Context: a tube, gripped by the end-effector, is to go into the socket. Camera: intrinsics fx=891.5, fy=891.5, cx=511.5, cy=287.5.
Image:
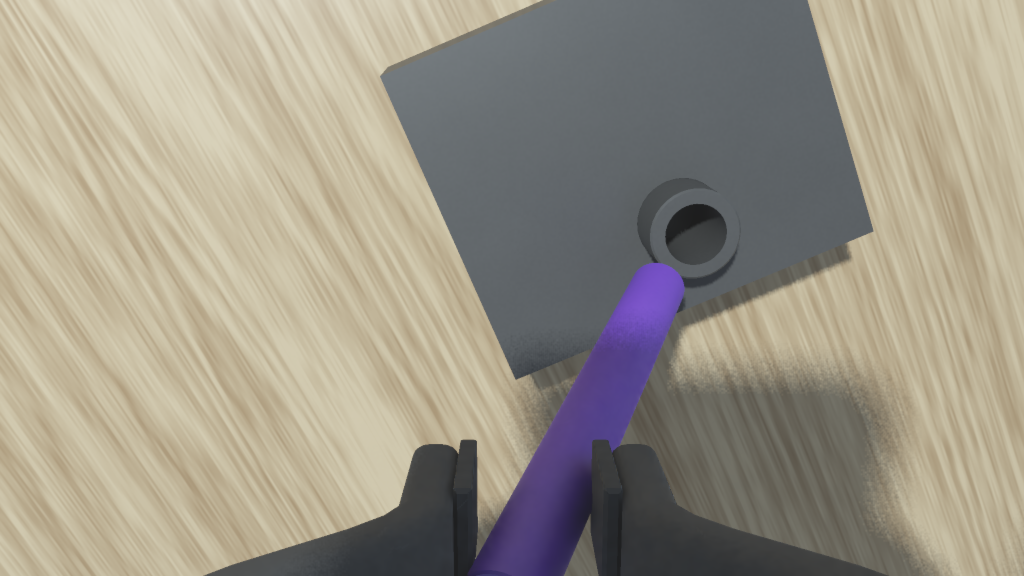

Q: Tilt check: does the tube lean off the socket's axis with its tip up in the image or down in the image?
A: up
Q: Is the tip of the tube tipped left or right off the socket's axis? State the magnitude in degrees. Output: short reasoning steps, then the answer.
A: Tip at x=657, y=287
50 mm back along its center line: x=584, y=436
If it were straight, that would be at x=745, y=393
The difference has a component of 148.3 px left
At about 7.0 px/mm, that's 148.3 / 7.0 = 21.2 mm
Its tail end leans asin(21.2 / 50) = 25° that way, so its tip points right
Answer: right, 25°
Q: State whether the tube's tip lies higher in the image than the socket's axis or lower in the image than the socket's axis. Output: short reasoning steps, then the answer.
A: Tip at x=657, y=287, socket at x=696, y=234
Gap along the axis ≈ 3.2 mm
Pushed straight in, it lands at x=653, y=282
Its miss has a component of 46.9 px down in the image
Scale that way ≈ 5.02 px/mm
Offset = 46.9 / 5.02 = 9.3 mm
Answer: lower
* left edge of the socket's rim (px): x=665, y=235
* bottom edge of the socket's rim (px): x=694, y=264
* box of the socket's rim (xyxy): [665, 203, 726, 264]
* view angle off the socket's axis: 21°
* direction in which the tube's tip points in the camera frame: [0.35, -0.43, 0.83]
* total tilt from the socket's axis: 27°
